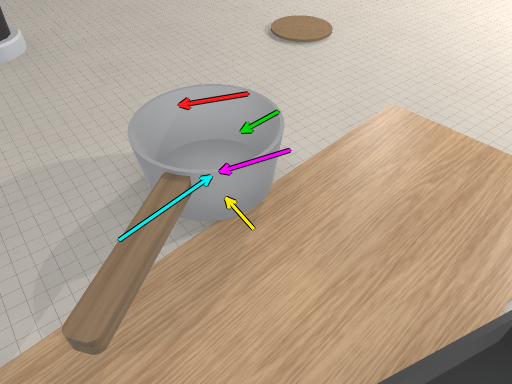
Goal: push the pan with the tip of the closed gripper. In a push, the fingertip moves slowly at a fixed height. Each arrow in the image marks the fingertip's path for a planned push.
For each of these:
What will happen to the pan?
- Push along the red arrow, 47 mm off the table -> It slides, and turns counterclockwise by about 30° (seen from above).
